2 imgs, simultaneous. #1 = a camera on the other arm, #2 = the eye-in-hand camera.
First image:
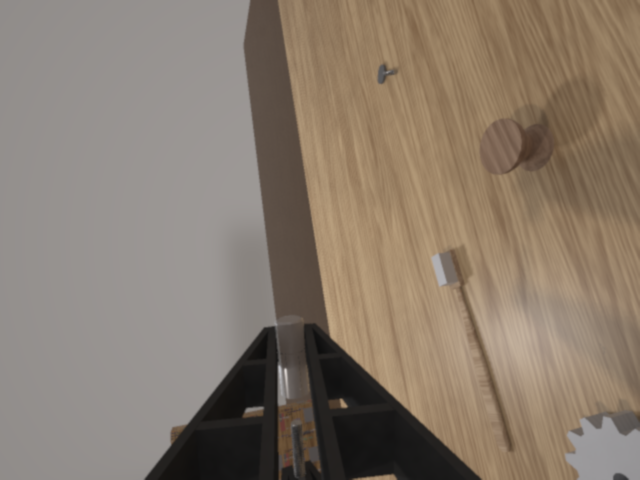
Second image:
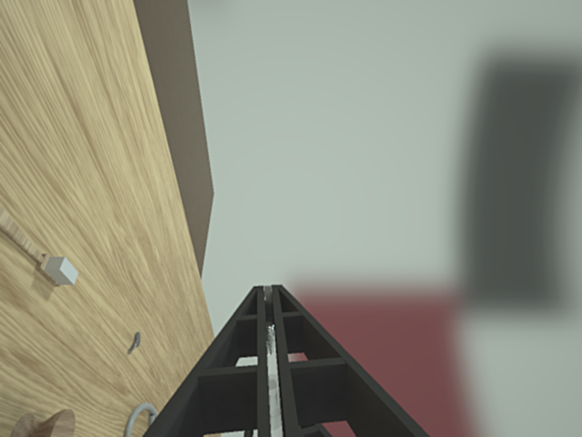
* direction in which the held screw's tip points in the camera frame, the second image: [-0.03, 0.87, 0.49]

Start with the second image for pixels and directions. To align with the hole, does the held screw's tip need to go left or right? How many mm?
right, 0.5 mm
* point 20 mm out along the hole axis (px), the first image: (300, 449)
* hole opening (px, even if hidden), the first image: (295, 392)
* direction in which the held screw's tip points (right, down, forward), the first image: [-0.06, -1.00, -0.06]
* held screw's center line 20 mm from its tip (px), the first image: (300, 477)
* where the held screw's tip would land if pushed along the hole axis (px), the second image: (269, 373)
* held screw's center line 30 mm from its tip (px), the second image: (268, 294)
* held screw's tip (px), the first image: (296, 422)
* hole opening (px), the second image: (271, 384)

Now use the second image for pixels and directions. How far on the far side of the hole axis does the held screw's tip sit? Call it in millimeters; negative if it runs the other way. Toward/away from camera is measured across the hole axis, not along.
5.1
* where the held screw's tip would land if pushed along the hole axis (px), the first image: (293, 385)
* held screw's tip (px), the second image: (268, 351)
